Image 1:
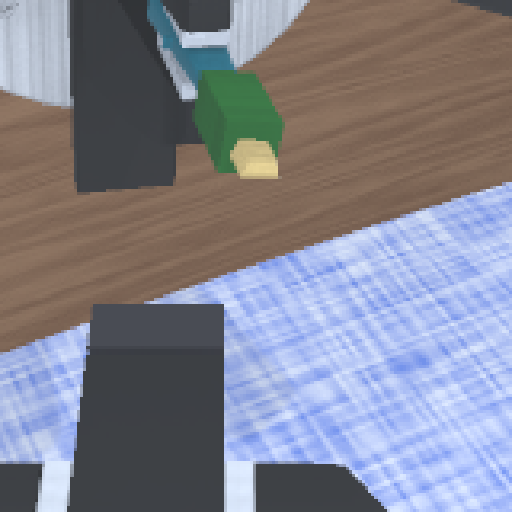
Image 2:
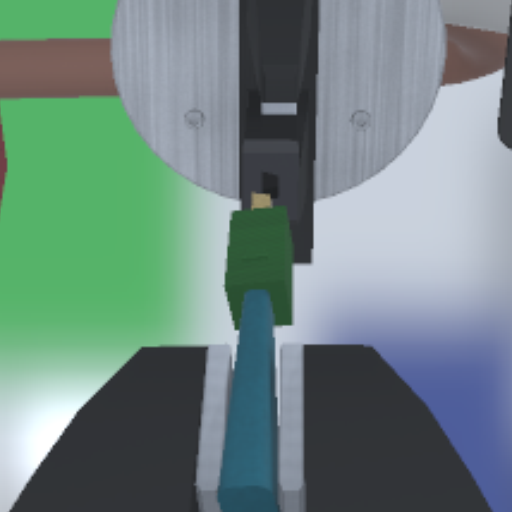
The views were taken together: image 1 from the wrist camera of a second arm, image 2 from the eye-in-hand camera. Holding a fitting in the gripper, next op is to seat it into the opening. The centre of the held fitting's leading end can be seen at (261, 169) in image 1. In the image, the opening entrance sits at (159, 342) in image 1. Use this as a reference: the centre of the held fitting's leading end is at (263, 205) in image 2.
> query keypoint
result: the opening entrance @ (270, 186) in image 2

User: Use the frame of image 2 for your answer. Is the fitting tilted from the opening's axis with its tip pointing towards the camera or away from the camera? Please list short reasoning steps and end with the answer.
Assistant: If it were straight, the fitting would be seen about 23° from end-on
It's seen about 36° from end-on
Its rear end leans 36 - 23 = 13° away from the camera, so its tip points towards the camera
So: Towards
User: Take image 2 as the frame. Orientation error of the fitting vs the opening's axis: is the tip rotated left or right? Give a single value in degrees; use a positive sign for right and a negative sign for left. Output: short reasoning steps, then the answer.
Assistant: Tip at (263, 205)
30 mm back along its center line: (255, 386)
If it were straight, that would be at (260, 332)
The difference has a component of 4.8 px left
At about 10.42 px/mm, that's 4.8 / 10.42 = 0.5 mm
Its rear end leans asin(0.5 / 30) = 1° that way, so its tip points right
So: +1
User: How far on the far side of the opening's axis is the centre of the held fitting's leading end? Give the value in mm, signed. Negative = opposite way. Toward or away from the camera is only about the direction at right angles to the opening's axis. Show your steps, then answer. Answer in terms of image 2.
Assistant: Image 2: tip at (263, 205), opening at (270, 186)
Image 1: tip at (261, 169), opening at (159, 342)
Let g be the gap along the axis, d the offset away from image 2's camera, and s the offset to the right in image 2
s ≈ -0.8 mm
In image 2 it looks 2.3 mm out along the axis: 0.37 g + 0.93 d + 0.01 s = 2.3
In image 1 it looks 19.1 mm out along the axis: 0.63 g - 0.07 d + 0.77 s = 19.1
Solving: g = 30.2 mm, d = -9.5 mm
So: -9.5
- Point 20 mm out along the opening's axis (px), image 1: (166, 216)
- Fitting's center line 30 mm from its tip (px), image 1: (202, 54)
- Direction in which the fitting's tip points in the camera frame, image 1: [0.24, 0.68, -0.69]
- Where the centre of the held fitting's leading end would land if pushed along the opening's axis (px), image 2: (266, 127)
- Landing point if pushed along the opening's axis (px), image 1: (270, 349)
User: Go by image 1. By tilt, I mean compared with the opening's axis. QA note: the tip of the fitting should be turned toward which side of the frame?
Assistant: Left
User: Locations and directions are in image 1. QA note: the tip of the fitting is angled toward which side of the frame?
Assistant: Right
